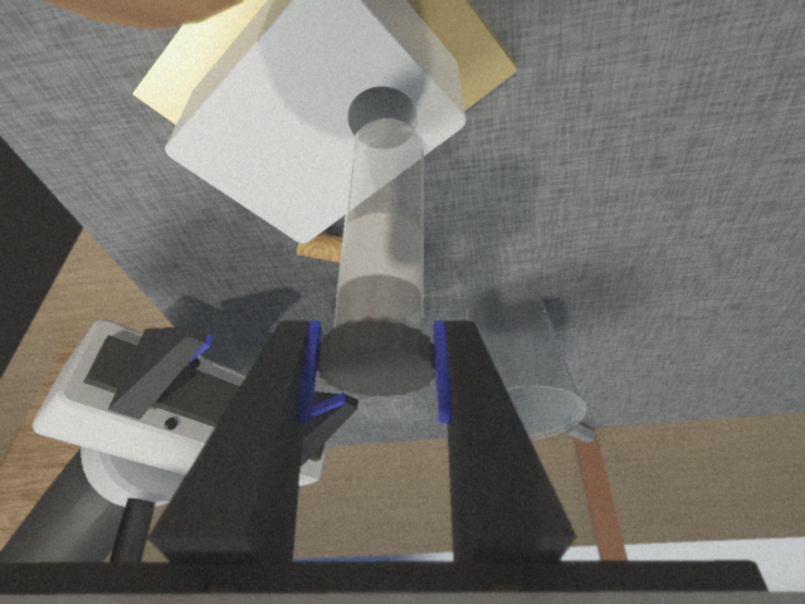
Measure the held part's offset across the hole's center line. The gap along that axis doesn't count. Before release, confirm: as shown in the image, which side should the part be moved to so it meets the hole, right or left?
Left

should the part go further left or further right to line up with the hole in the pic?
further left

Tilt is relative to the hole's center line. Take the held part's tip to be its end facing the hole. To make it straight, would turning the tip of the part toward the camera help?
No
